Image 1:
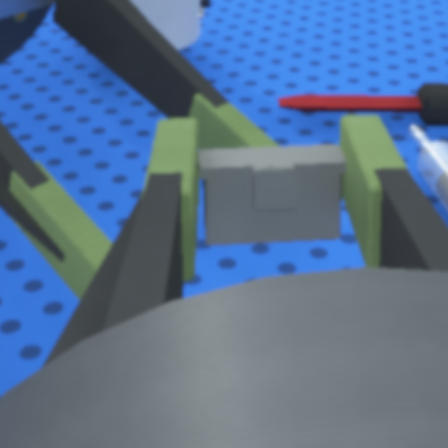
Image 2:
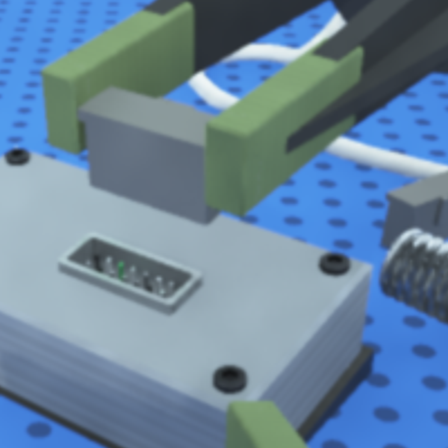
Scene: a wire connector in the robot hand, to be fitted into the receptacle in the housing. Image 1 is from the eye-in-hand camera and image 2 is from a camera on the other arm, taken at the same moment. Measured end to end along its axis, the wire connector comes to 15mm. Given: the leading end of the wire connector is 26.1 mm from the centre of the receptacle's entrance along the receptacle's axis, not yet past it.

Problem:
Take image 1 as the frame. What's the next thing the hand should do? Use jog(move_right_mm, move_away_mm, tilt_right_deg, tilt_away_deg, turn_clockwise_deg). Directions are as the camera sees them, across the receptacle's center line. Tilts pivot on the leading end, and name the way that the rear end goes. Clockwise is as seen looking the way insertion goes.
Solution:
jog(14.7, -6.1, 0, 0, 0)

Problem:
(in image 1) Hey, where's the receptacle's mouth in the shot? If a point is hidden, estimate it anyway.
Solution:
(352, 382)

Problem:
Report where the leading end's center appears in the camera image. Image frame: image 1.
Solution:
(271, 232)

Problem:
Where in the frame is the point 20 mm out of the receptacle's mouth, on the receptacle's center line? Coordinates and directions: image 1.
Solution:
(354, 282)

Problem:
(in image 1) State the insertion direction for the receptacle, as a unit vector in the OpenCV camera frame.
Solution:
[0.01, 0.96, 0.26]

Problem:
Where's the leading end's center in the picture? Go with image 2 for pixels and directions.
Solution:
(159, 194)

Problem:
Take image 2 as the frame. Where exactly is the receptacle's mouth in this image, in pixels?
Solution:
(128, 266)

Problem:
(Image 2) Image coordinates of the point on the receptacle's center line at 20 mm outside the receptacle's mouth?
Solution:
(124, 179)

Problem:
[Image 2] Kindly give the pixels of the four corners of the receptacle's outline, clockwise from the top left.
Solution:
(64, 259), (92, 236), (195, 274), (168, 300)

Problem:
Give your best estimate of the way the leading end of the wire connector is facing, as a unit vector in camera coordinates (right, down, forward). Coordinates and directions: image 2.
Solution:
[0.10, 0.75, 0.66]

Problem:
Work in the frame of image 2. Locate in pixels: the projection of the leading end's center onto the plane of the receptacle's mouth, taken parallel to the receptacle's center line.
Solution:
(162, 313)

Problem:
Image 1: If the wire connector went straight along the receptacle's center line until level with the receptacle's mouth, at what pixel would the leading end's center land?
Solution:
(271, 359)

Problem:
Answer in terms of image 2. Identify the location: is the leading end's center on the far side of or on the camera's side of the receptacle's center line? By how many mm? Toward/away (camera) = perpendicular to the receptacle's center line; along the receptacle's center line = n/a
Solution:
14.8 mm to the camera's side

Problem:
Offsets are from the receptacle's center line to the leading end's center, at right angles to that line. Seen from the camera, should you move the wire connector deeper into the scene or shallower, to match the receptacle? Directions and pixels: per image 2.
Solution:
Deeper
